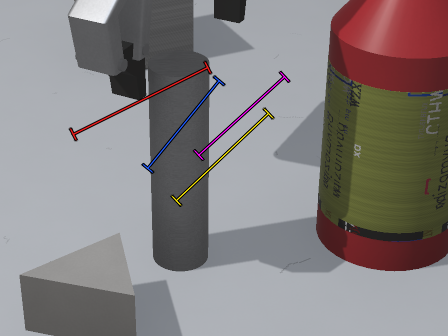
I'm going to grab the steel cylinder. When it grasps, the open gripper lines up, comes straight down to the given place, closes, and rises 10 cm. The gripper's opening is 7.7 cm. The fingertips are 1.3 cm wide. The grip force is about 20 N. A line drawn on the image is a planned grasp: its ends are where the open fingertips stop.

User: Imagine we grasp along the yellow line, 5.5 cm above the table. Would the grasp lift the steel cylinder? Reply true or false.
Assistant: false
